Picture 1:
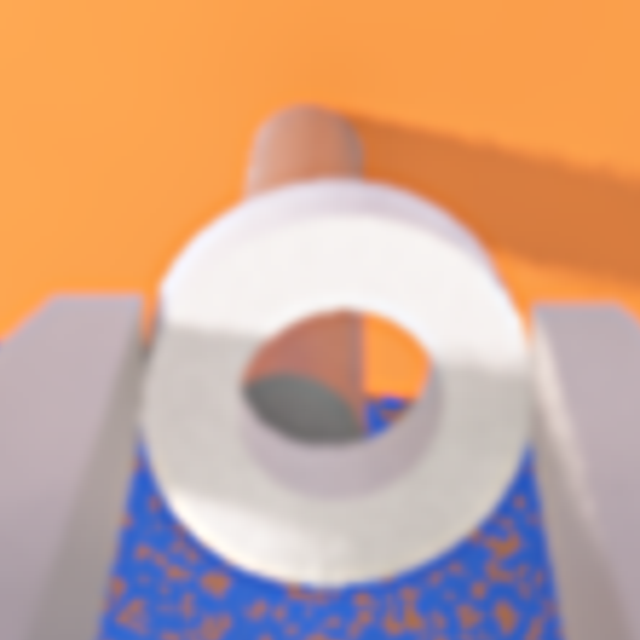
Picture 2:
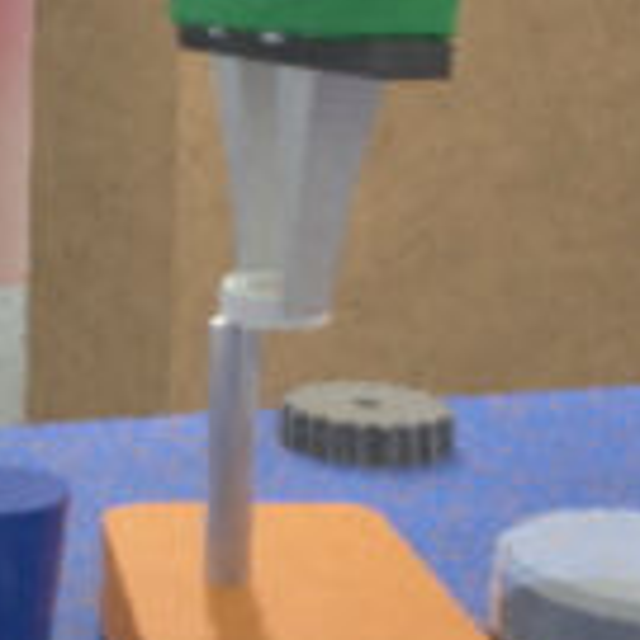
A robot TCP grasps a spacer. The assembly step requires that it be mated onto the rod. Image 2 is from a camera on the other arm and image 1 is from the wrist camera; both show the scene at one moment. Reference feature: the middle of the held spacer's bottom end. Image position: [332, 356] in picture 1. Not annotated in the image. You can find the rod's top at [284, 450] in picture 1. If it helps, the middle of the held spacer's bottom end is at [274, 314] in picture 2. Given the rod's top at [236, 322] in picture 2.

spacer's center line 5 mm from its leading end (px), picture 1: [338, 397]
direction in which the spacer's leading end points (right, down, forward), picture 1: [-0.10, -0.18, 0.98]
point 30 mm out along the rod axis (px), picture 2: [242, 172]
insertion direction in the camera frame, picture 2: [-0.03, 0.99, 0.14]
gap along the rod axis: 1.9 mm
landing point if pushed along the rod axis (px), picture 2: [273, 324]
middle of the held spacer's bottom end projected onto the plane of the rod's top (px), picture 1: [332, 342]

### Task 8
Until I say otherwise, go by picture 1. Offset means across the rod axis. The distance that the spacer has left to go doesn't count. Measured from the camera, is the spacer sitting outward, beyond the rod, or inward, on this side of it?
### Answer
Inward

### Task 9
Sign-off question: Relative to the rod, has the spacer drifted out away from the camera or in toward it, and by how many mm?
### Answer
In toward the camera, 6.9 mm

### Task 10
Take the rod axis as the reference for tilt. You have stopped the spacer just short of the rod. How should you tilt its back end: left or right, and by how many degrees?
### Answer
Left, 5°

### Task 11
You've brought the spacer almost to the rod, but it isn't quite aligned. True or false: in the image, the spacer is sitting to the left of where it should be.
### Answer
False

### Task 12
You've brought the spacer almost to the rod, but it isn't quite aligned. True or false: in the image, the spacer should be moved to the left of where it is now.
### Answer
True

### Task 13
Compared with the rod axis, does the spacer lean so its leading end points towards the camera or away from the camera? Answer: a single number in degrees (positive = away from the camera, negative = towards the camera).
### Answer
-1

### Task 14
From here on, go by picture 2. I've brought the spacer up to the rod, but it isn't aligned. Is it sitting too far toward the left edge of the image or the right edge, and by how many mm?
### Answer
The right edge, 7.3 mm

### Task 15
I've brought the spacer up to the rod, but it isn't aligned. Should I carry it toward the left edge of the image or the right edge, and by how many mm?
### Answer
The left edge, 7.3 mm
